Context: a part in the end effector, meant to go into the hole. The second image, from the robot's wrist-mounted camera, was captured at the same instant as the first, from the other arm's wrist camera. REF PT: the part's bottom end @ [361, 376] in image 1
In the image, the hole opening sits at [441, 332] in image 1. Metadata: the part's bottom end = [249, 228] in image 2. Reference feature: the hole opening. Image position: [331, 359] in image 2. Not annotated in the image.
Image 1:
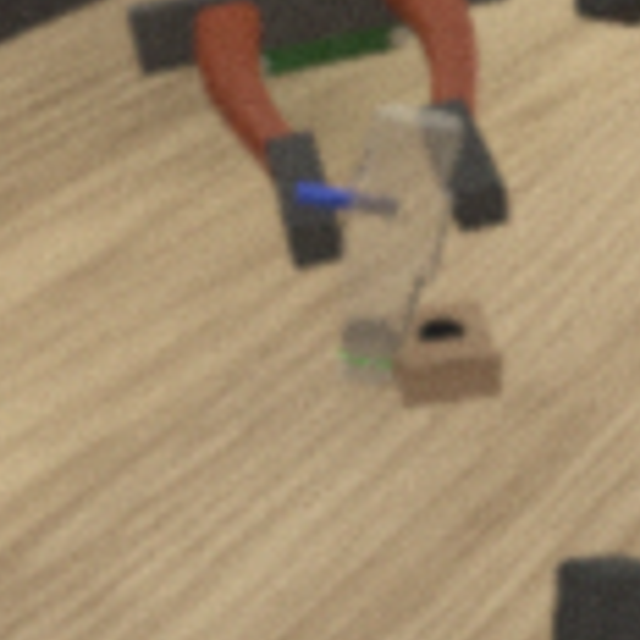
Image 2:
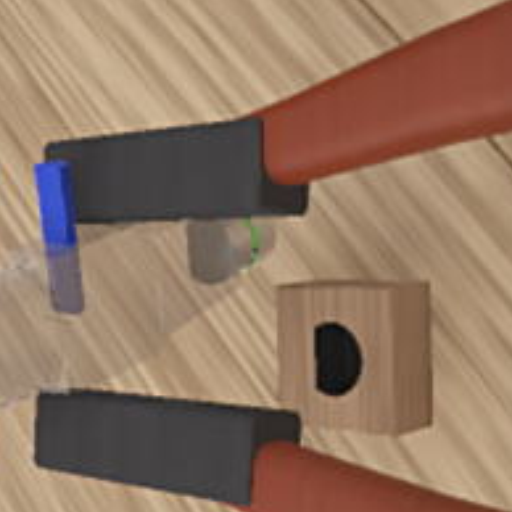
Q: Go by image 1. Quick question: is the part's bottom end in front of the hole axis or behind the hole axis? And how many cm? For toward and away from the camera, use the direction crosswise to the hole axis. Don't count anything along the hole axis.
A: in front, 1.5 cm
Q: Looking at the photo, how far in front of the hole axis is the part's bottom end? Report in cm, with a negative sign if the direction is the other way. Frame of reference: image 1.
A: 1.5
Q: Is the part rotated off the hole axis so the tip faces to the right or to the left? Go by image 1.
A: left
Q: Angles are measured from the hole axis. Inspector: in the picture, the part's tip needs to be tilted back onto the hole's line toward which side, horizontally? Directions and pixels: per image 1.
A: Right
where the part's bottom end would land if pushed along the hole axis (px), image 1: [362, 381]
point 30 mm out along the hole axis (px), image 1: [438, 196]
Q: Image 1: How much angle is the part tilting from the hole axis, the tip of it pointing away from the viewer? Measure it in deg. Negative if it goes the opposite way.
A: -3.4
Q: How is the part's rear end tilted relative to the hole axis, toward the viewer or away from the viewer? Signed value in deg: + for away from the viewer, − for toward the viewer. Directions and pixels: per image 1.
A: 3.4
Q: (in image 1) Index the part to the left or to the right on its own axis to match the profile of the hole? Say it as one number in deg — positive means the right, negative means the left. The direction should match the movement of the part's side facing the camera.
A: 9.1
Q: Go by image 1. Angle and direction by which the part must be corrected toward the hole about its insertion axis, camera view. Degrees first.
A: 9.1° counterclockwise
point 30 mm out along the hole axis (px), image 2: [176, 390]
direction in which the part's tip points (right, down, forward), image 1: [-0.19, 0.85, 0.50]
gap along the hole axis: 0.1 cm
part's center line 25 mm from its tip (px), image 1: [387, 259]
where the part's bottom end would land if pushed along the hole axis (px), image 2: [254, 227]
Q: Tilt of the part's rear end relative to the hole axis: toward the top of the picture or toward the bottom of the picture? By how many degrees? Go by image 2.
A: down, 13.3°
